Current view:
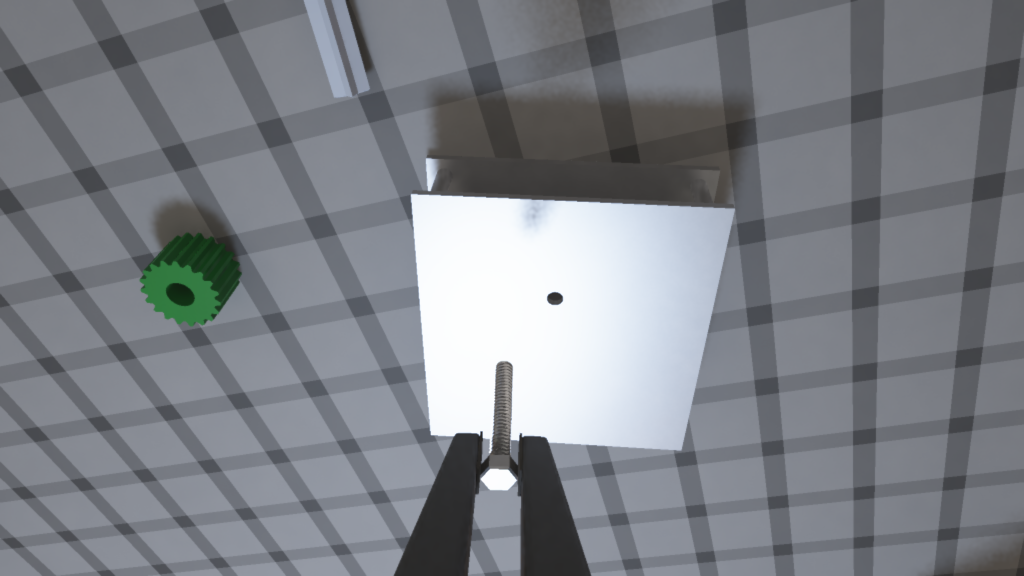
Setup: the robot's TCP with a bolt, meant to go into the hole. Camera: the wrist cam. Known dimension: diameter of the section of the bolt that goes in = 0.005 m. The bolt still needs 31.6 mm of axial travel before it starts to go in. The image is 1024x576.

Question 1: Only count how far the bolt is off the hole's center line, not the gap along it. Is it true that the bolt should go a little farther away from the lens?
No

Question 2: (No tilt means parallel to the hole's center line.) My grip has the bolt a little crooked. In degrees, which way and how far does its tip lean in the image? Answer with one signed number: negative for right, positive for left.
3°

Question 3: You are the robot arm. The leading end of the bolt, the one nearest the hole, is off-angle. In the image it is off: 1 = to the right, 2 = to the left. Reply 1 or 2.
2
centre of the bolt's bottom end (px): [504, 366]
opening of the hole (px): [554, 298]
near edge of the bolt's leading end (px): [504, 359]
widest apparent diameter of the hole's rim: 17 px
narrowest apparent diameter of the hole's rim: 14 px
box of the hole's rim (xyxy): [546, 291, 563, 305]
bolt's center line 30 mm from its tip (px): [500, 454]
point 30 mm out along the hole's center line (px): [552, 364]
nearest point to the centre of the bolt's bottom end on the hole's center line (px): [552, 368]
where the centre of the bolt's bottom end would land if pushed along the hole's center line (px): [513, 296]
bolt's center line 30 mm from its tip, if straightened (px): [493, 453]
